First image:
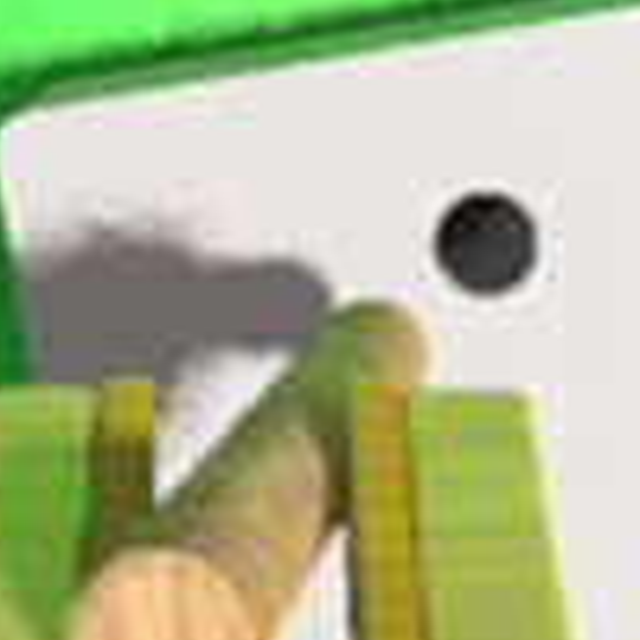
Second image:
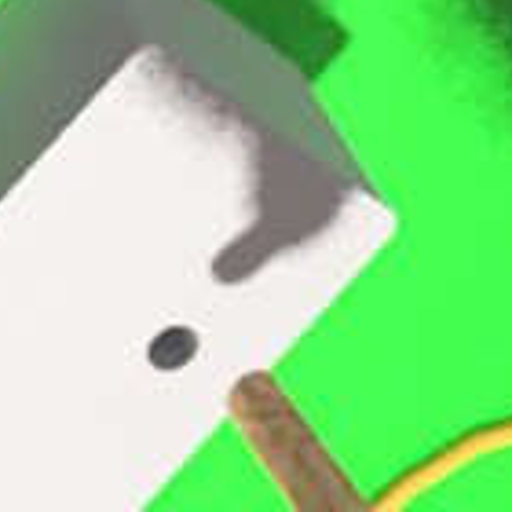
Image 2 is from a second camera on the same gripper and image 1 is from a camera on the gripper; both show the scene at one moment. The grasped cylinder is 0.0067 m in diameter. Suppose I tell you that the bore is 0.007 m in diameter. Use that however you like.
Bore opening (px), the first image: (485, 244)
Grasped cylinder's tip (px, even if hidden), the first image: (374, 352)
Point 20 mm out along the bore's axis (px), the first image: (514, 282)
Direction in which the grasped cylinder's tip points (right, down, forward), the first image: [0.15, 0.02, 0.99]
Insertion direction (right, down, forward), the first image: [0.00, 0.02, 1.00]
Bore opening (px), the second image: (173, 349)
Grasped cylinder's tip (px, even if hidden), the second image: (249, 392)
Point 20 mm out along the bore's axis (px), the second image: (220, 467)
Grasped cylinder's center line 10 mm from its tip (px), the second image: (288, 447)
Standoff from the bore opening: 18.4 mm
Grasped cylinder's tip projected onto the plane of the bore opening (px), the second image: (203, 288)
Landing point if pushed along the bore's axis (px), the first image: (362, 310)

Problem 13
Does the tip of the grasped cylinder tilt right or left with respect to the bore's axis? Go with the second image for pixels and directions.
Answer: Left

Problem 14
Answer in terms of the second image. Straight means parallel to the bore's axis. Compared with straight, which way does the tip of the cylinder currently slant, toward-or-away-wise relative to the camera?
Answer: Away from the camera

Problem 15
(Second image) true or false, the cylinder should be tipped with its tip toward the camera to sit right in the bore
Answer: true

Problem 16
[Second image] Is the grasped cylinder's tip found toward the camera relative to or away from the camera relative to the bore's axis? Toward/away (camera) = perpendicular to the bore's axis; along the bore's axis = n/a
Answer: Toward

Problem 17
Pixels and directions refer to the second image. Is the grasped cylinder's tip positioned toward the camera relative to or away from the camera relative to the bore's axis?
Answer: Toward
